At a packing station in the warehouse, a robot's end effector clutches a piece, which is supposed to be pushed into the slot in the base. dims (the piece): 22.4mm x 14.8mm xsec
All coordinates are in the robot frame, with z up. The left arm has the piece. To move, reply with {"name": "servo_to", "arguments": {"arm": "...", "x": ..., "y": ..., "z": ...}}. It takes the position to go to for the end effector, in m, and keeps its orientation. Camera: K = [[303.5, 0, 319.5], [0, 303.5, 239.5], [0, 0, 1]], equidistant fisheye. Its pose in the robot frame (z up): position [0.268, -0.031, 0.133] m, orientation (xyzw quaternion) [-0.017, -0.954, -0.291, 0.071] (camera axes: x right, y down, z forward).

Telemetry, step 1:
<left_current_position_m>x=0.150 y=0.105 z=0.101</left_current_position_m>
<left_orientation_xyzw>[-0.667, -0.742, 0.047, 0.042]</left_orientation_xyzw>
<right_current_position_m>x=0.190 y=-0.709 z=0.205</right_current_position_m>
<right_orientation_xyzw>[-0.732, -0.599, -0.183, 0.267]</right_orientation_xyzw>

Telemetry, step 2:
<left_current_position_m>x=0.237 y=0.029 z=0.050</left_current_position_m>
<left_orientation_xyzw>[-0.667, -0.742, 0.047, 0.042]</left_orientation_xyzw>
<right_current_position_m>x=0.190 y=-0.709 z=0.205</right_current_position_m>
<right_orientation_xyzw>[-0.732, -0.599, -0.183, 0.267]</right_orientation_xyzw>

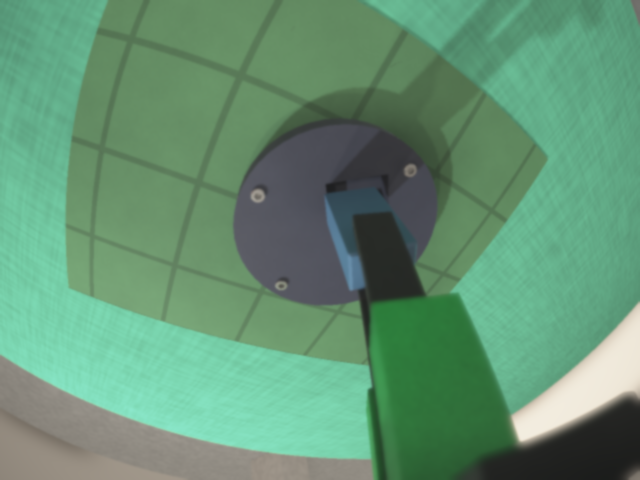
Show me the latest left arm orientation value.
[-0.667, -0.742, 0.047, 0.042]
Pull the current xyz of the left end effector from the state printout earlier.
x=0.237 y=0.029 z=0.050
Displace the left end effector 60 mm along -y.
{"name": "servo_to", "arguments": {"arm": "left", "x": 0.237, "y": -0.031, "z": 0.050}}
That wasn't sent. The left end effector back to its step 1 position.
{"name": "servo_to", "arguments": {"arm": "left", "x": 0.150, "y": 0.105, "z": 0.101}}
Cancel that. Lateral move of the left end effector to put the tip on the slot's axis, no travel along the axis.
{"name": "servo_to", "arguments": {"arm": "left", "x": 0.232, "y": 0.028, "z": 0.050}}
